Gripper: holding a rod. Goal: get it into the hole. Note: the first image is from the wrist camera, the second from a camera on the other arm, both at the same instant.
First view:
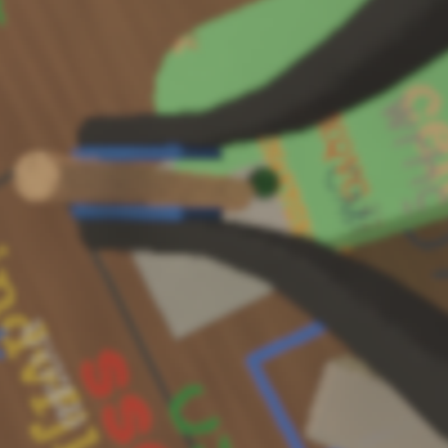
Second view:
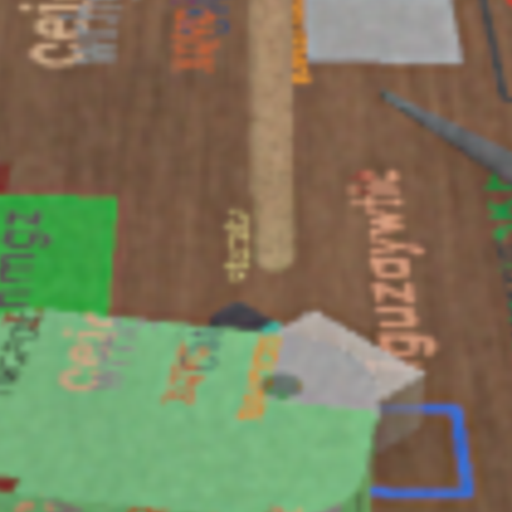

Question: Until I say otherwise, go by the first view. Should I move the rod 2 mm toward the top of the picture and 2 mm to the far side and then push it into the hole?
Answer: No. Swing the rod's tail end 2.2° toward the bottom of the picture and 2.1° to the far side, pivoting on its tip. Then make that move, and guide it straight in.
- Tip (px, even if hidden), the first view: [240, 194]
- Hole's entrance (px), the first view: [263, 182]
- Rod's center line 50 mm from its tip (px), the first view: [77, 180]
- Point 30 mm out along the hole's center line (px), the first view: [175, 183]
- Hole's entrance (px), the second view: [282, 385]
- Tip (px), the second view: [274, 267]
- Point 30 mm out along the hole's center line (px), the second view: [292, 164]
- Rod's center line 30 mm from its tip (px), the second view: [270, 36]
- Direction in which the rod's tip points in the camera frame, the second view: [-0.02, 0.85, 0.52]
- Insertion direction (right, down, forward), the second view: [-0.07, 0.86, 0.50]
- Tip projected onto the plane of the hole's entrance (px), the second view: [270, 372]
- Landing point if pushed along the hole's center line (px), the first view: [280, 194]
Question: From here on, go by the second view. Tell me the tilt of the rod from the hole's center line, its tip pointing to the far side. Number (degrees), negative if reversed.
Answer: 1.1
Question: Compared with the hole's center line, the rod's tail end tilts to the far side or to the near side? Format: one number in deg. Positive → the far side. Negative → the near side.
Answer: -1.1
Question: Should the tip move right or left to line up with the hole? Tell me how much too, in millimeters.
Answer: Right, 1 mm
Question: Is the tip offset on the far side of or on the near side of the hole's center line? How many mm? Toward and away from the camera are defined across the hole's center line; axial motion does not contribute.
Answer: Far side, 2 mm
